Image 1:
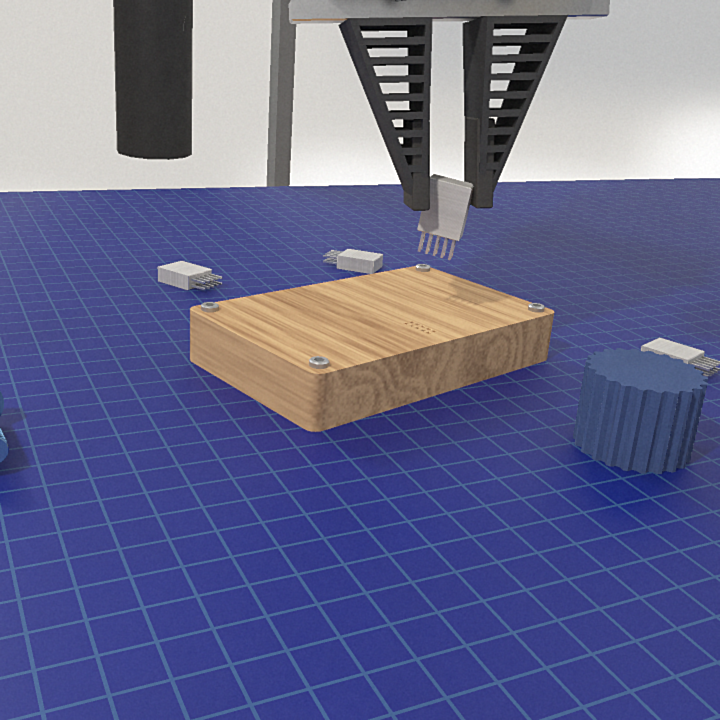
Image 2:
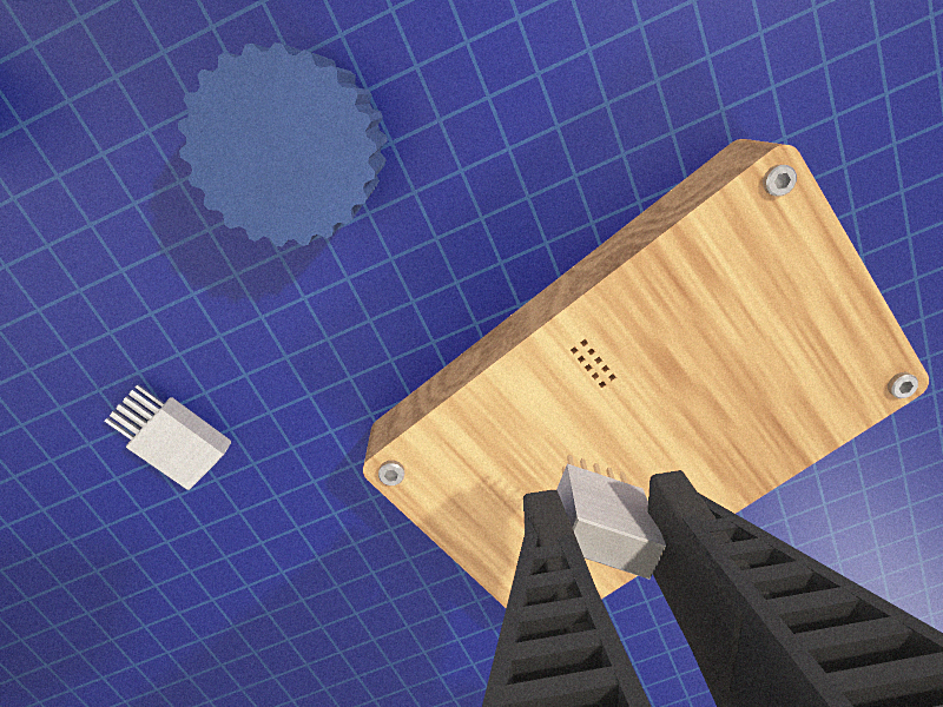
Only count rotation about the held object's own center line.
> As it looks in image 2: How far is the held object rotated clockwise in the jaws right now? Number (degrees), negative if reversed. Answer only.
24
